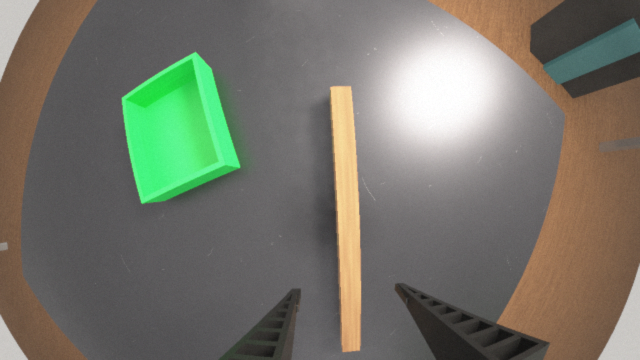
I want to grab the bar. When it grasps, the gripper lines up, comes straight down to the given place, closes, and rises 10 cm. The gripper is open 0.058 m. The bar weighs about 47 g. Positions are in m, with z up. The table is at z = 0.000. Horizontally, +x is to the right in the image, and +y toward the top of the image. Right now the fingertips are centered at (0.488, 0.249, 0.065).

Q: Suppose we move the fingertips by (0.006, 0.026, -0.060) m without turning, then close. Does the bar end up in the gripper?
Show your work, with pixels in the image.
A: Open fingertips: (312, 230) and (381, 228)
Their height above the table: 0.006 m
Way in: clear.
The fingers overlap it by 0.015 m from their tips.
Width at the pads: 0.015 m
Once gripped, the pads press on it head-on.
Weight: about 47 g
Center of mass: (347, 230), 0.001 m horizontally from the middle of where it's gripped
The pads can hold that.
Answer: Yes.

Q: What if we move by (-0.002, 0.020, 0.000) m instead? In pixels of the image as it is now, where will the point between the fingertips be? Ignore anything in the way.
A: (346, 260)

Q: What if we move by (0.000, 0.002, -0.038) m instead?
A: (342, 267)
